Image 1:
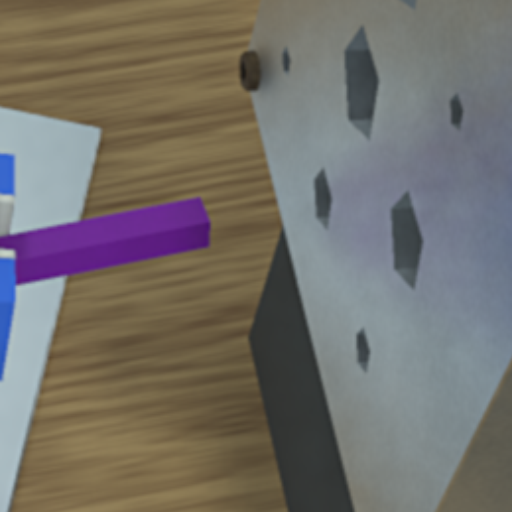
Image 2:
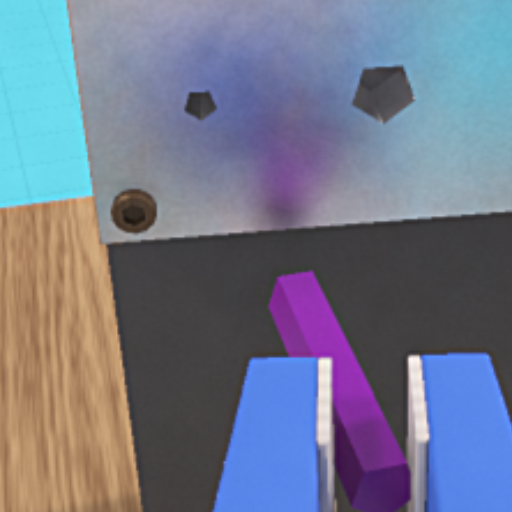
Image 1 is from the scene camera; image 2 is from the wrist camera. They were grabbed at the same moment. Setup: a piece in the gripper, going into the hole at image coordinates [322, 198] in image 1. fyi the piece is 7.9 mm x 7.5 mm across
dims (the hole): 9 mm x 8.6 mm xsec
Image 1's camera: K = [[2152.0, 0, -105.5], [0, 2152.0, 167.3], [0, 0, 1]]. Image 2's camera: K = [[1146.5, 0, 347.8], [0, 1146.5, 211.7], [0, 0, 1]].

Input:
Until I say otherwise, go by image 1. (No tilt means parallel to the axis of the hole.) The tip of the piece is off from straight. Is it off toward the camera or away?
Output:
away

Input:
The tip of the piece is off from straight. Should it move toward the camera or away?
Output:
toward

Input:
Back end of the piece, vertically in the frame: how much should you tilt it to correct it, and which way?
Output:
7°, up

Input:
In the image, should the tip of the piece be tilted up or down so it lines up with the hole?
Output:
down

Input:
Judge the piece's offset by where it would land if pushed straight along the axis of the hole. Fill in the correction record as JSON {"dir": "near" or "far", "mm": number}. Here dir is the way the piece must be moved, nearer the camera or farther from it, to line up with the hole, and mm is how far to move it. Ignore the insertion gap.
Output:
{"dir": "near", "mm": 28}

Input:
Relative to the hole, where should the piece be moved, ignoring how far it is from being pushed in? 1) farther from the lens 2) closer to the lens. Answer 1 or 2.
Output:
2

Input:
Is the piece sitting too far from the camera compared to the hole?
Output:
Yes

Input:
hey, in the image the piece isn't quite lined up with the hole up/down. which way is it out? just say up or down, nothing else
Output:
down
